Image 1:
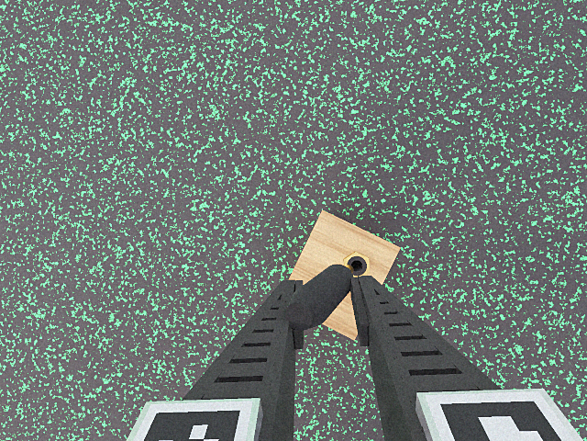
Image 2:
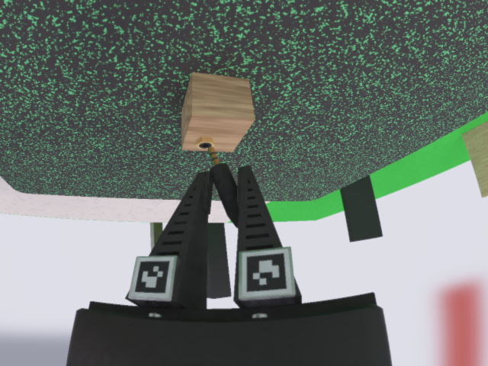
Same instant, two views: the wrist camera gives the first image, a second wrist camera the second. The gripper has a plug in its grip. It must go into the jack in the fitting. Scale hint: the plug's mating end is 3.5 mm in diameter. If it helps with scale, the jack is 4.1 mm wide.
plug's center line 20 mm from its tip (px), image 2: (222, 178)
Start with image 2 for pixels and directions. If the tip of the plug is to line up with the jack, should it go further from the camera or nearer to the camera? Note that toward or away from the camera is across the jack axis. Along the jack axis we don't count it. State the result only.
further
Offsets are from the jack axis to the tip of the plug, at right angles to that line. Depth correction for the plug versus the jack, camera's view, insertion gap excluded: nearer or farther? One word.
farther
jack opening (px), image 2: (205, 145)
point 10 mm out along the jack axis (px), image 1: (359, 269)
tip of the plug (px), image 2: (210, 148)
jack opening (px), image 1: (356, 265)
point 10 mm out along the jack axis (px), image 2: (206, 162)
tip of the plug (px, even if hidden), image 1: (349, 269)
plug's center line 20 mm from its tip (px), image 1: (332, 284)
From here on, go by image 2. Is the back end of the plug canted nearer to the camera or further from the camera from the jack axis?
nearer
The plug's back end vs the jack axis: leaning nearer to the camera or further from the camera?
nearer
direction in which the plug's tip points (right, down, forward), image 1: [0.39, -0.11, 0.92]
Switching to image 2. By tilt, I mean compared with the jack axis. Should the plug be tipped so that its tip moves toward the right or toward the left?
Its tip should move toward the right.
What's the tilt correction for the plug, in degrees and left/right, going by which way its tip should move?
15° right
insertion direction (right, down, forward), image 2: [-0.11, -0.94, 0.33]
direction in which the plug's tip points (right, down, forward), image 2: [-0.38, -0.81, 0.44]
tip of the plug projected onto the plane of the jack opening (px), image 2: (209, 144)
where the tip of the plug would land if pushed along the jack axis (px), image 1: (348, 268)
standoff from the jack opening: 2.6 mm
